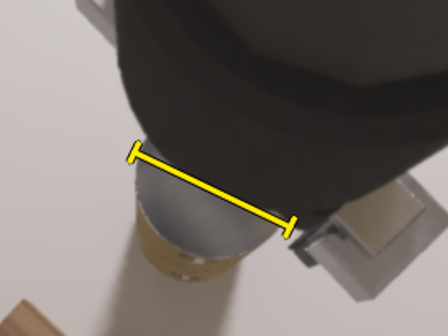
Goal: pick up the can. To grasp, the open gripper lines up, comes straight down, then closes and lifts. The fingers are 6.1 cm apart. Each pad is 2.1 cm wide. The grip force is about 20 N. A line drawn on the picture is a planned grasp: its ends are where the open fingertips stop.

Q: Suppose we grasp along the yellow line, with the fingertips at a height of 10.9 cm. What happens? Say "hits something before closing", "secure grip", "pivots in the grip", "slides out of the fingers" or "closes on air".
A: secure grip
